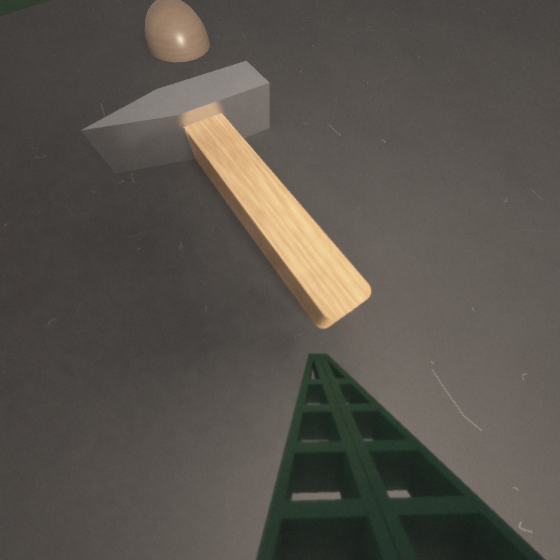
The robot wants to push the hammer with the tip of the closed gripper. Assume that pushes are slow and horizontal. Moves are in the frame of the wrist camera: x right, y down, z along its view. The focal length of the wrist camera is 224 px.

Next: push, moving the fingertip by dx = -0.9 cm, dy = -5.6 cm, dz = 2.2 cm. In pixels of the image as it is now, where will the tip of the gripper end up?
(292, 237)

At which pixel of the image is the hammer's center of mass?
(205, 123)

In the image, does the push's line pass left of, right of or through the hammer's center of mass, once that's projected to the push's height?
Right of it

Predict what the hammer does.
It slides, and turns counterclockwise by about 10° (seen from above).

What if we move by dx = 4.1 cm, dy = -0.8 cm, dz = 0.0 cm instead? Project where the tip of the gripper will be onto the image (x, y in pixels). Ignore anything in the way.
(412, 339)

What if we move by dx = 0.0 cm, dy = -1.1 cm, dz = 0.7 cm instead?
(315, 327)

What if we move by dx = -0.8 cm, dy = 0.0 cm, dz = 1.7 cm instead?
(295, 345)

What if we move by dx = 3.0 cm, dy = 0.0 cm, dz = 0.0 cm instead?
(386, 358)
